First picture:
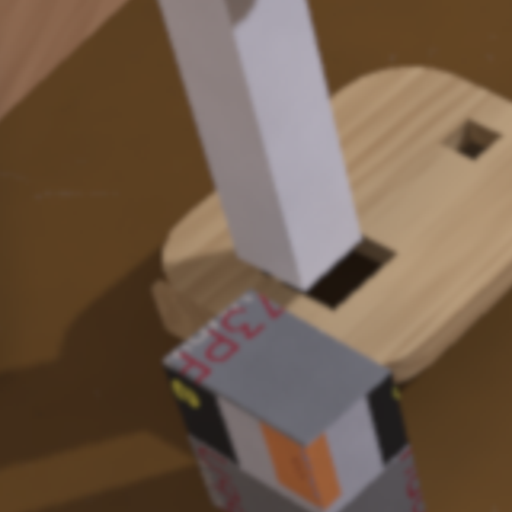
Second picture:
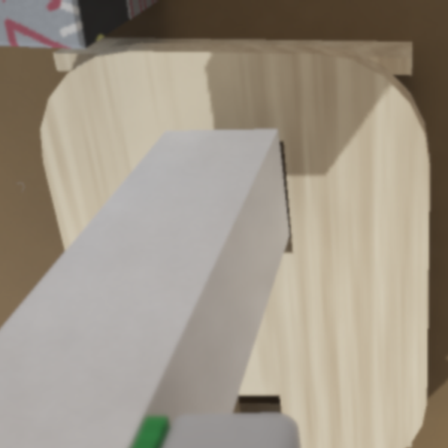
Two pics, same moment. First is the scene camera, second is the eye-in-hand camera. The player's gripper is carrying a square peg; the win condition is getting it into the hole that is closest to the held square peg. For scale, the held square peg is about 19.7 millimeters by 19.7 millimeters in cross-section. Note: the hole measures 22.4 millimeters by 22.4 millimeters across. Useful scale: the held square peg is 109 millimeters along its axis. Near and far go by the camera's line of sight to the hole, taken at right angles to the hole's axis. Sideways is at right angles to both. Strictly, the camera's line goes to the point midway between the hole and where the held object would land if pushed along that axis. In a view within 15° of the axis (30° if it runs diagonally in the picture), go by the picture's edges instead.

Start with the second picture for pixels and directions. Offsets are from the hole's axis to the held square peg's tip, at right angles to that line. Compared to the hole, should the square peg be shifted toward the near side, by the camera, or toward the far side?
Toward the far side, 6 mm.
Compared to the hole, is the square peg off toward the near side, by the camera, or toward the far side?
Toward the near side, 6 mm.
